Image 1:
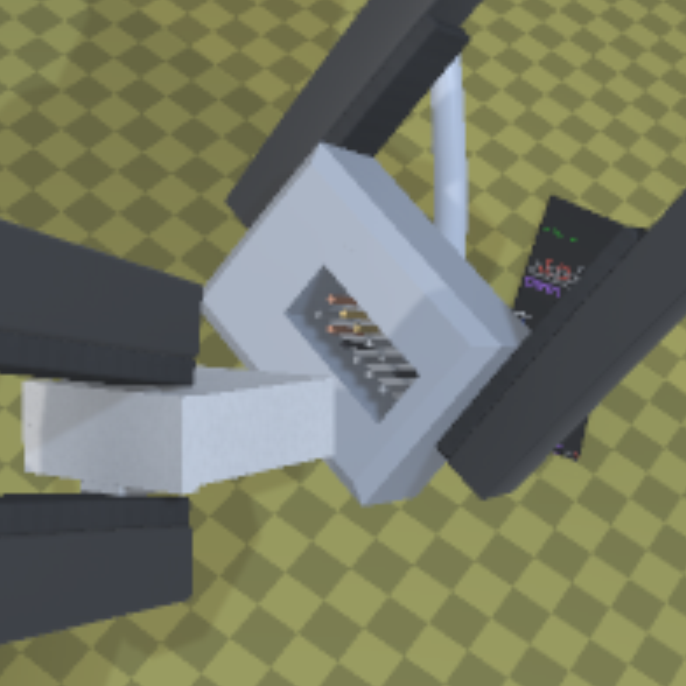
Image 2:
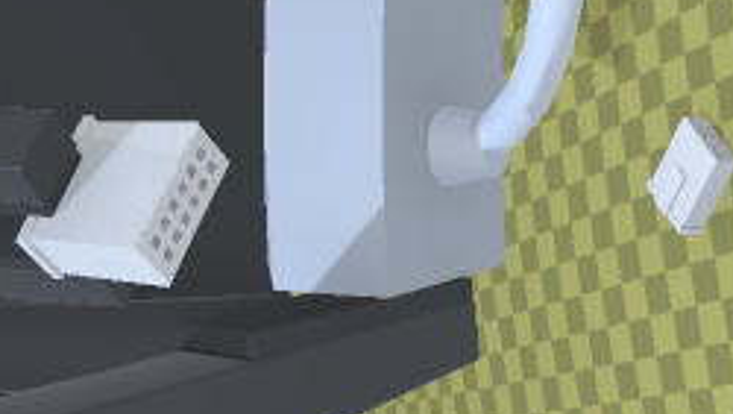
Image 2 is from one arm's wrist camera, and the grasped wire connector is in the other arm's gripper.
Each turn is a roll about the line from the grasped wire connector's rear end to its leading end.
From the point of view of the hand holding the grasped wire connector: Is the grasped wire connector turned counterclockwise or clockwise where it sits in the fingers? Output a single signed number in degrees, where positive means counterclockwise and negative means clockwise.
-3
